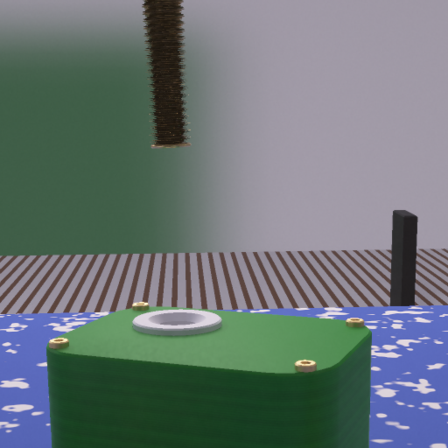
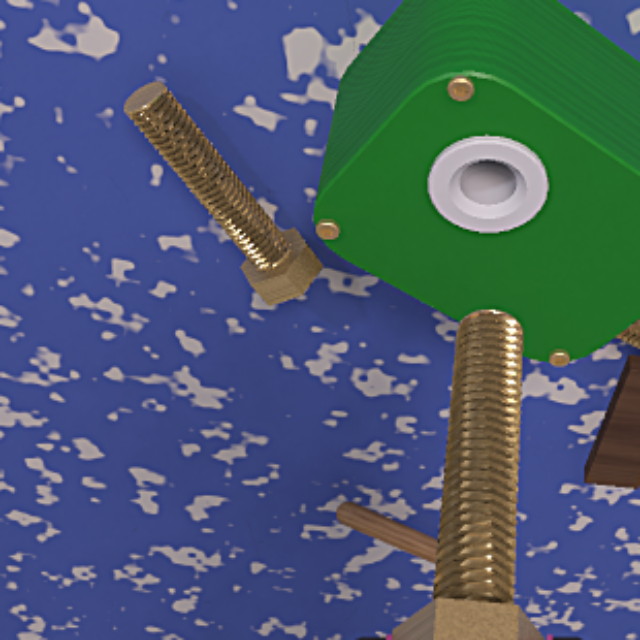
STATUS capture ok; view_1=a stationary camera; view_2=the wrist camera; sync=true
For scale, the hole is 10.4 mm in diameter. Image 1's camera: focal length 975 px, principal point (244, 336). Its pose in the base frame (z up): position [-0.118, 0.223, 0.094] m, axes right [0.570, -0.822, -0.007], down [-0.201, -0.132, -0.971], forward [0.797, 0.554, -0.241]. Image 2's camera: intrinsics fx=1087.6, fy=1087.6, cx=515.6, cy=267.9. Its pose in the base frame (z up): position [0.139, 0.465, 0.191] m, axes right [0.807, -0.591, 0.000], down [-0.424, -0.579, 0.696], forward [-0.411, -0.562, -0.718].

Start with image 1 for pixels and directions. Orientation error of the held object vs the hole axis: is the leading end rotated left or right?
Right
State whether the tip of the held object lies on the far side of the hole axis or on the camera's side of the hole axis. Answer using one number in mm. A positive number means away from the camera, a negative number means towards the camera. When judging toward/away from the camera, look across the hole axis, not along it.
6.7
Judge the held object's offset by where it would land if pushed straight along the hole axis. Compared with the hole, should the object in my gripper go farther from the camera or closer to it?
It should go closer to the camera.
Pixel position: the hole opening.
(177, 318)
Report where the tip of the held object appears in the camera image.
(170, 147)
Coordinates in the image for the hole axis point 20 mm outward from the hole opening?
(175, 236)
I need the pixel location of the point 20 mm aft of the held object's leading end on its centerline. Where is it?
(166, 59)
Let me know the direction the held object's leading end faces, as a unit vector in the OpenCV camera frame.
[0.04, 0.97, 0.23]
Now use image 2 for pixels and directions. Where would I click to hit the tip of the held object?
(490, 331)
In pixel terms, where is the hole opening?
(487, 189)
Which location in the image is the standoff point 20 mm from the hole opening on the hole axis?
(485, 267)
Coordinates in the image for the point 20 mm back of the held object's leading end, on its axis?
(483, 438)
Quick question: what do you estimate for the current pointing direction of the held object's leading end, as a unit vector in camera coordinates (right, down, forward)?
[0.03, -0.68, 0.73]
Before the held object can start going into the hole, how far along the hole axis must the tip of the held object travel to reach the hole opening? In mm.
40.3 mm
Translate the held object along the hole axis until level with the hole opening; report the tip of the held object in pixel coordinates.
(494, 160)
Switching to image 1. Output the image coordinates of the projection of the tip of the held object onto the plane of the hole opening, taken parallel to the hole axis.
(174, 312)
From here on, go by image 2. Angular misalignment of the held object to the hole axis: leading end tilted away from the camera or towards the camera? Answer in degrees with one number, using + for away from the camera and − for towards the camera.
1
